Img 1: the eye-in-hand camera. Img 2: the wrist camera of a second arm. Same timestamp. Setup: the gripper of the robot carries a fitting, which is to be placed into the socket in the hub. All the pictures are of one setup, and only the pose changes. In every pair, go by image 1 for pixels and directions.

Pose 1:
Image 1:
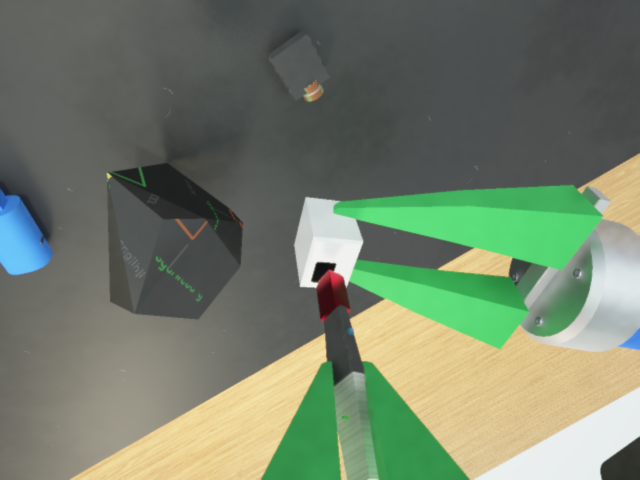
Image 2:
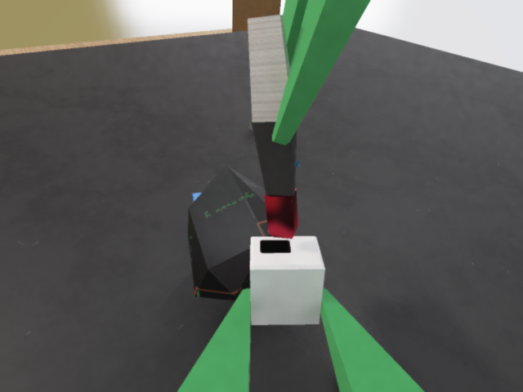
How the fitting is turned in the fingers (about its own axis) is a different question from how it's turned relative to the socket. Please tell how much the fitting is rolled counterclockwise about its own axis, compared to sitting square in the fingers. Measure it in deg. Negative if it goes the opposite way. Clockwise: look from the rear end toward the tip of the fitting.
-32
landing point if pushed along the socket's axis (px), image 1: (326, 267)
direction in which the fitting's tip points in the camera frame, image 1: [-0.11, -0.70, 0.71]
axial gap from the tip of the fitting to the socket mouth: 6.6 mm

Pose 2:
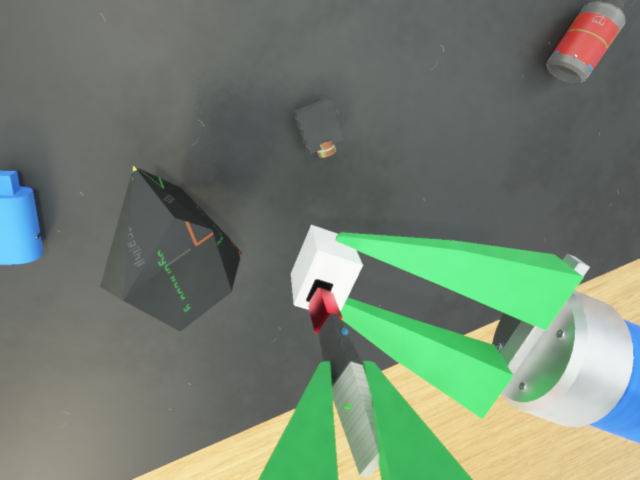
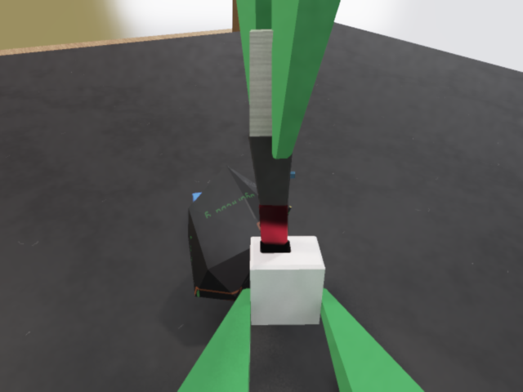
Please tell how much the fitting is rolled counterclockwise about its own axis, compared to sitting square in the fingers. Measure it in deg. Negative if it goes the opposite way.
-29
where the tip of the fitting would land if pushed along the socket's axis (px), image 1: (318, 292)
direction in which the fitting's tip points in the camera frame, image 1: [-0.19, -0.47, 0.86]
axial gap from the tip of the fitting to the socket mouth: 3.2 mm

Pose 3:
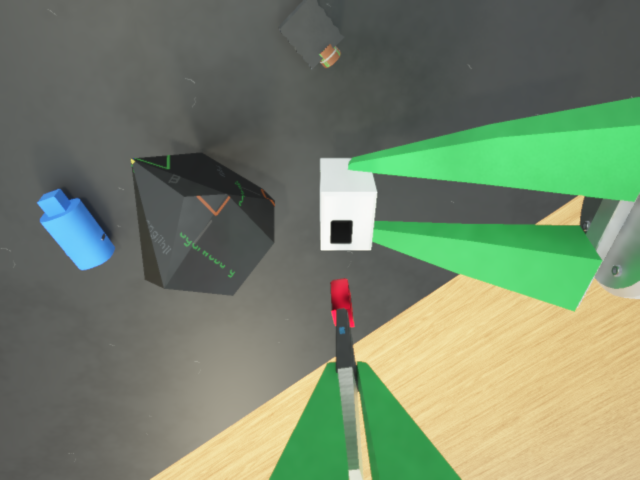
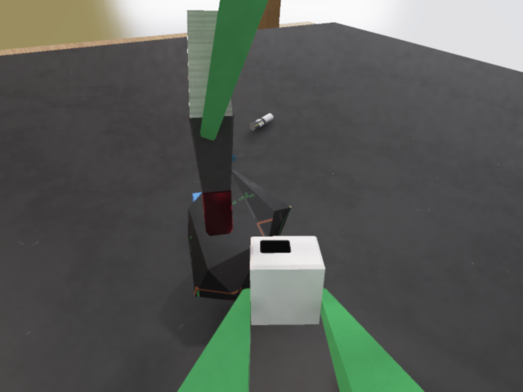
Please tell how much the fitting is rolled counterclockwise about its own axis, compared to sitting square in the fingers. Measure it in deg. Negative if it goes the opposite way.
11
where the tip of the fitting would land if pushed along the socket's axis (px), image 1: (339, 273)
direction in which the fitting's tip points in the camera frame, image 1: [-0.01, -0.60, 0.80]
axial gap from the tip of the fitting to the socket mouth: 7.9 mm
